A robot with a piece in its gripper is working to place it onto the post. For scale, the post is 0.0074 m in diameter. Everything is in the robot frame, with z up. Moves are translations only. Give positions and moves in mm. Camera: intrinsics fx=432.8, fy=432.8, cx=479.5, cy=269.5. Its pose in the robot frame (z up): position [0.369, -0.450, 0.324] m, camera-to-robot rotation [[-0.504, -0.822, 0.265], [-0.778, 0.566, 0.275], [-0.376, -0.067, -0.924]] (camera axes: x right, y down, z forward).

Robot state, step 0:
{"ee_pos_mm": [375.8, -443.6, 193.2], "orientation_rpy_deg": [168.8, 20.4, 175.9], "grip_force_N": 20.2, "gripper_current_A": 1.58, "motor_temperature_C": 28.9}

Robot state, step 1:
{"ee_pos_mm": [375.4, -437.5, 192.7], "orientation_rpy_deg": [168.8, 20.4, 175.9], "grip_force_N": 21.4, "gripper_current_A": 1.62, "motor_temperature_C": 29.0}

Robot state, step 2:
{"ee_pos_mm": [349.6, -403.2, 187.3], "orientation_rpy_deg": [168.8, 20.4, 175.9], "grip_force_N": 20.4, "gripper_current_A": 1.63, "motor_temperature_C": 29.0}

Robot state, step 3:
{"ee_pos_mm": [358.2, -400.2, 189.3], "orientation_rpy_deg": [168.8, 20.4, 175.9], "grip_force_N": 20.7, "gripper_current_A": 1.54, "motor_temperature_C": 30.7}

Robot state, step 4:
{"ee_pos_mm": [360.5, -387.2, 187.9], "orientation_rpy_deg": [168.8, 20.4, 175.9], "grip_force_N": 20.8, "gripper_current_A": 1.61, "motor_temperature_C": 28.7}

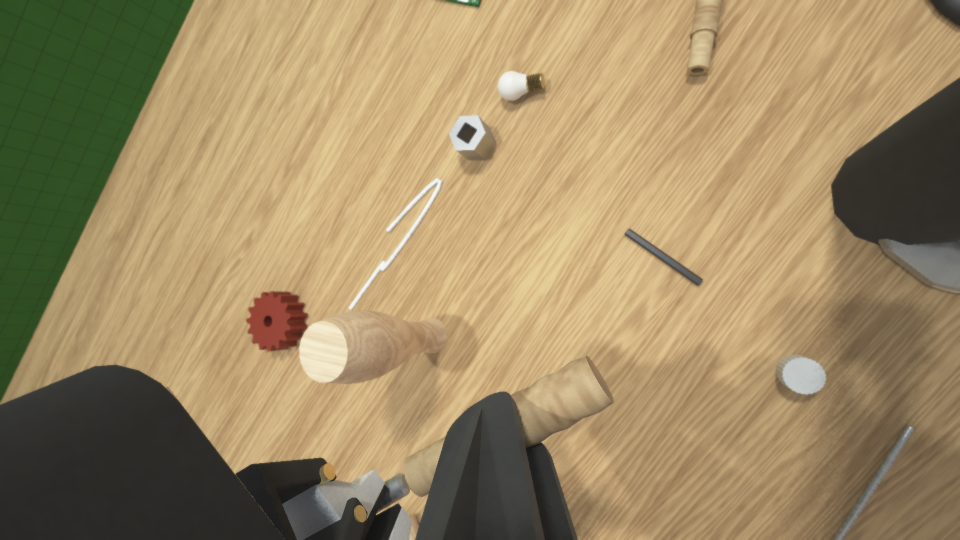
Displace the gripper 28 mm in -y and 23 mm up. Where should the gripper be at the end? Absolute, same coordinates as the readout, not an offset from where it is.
[360.5, -415.2, 210.9]
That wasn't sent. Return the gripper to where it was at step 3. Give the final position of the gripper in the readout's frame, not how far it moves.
[358.2, -400.2, 189.3]
